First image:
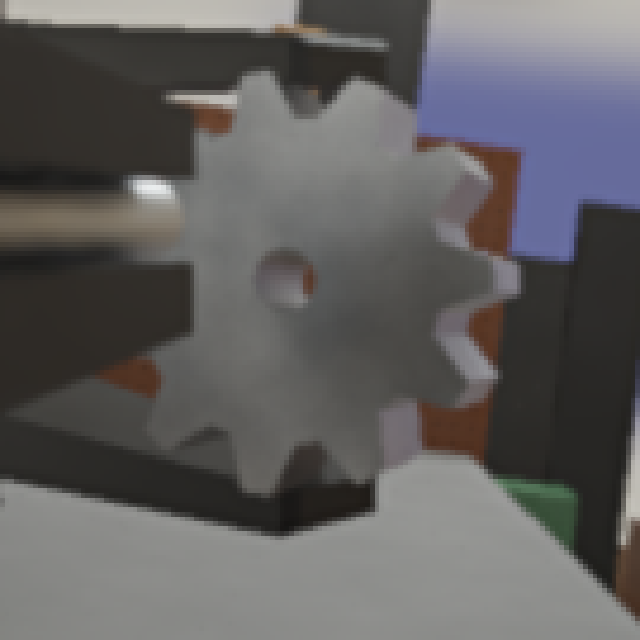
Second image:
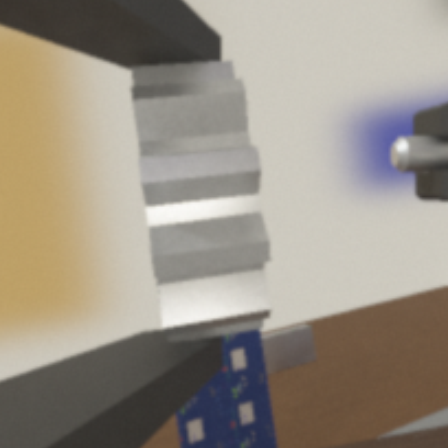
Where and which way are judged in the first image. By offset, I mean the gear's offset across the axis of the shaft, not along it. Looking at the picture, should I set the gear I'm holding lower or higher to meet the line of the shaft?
higher
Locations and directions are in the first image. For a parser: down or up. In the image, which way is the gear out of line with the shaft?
down
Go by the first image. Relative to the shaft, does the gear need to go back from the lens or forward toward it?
Back from the lens, 1.4 mm.
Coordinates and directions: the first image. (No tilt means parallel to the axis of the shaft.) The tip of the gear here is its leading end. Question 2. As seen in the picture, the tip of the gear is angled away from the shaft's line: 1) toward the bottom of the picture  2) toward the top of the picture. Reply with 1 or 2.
2
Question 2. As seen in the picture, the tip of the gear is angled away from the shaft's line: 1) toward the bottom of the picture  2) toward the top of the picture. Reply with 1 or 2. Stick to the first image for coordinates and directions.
2
